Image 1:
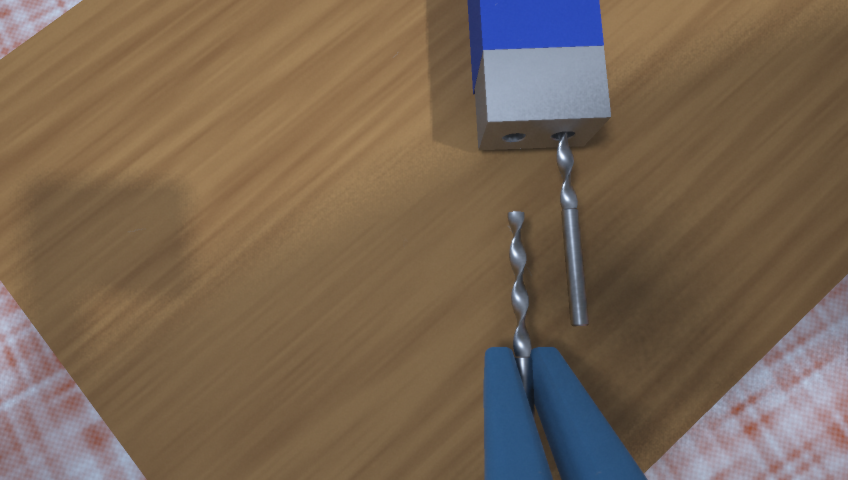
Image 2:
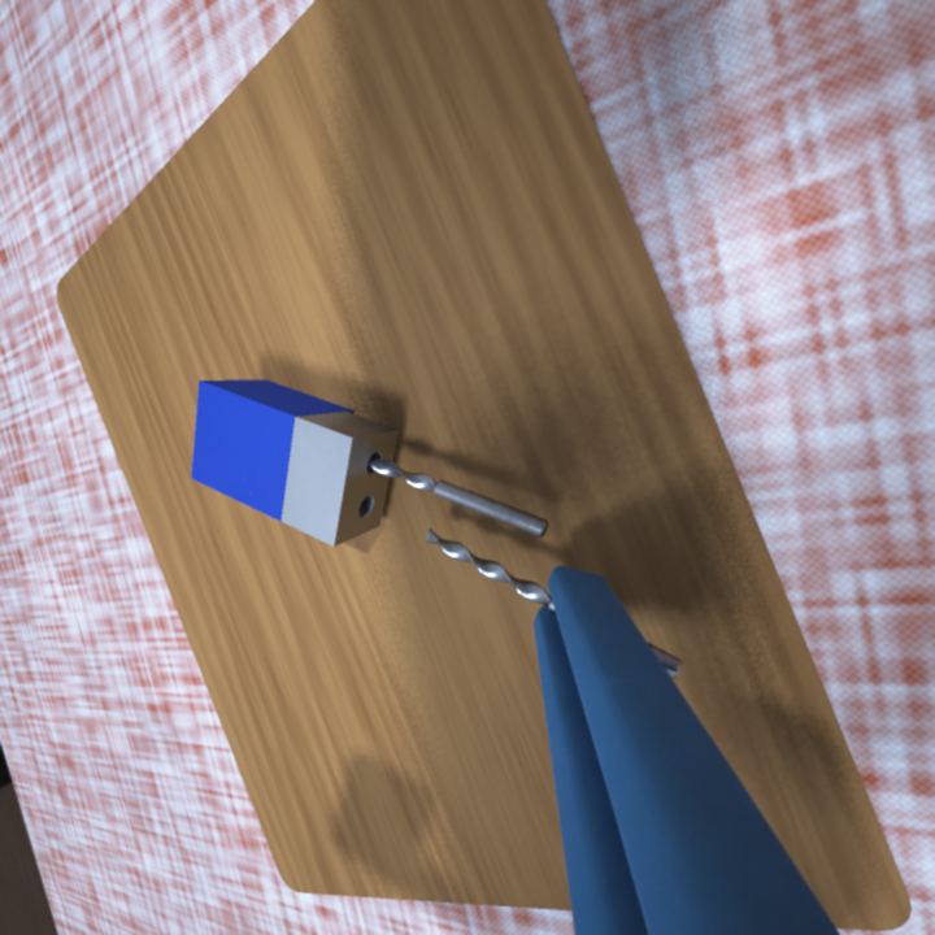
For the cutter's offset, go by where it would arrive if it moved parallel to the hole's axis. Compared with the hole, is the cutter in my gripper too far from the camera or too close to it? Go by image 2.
It's too far from the camera.
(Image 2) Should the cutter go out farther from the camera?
No
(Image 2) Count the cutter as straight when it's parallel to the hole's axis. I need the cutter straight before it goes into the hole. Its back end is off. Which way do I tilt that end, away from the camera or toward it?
Away from the camera.
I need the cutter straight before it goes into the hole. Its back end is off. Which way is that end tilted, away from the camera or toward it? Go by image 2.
Toward the camera.
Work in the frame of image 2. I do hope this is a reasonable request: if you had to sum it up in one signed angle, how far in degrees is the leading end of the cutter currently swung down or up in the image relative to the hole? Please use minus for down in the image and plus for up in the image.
+4°
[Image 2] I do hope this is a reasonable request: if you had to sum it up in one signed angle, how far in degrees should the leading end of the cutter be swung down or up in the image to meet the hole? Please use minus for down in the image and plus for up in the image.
-4°
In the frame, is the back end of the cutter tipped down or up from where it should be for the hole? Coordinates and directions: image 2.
down
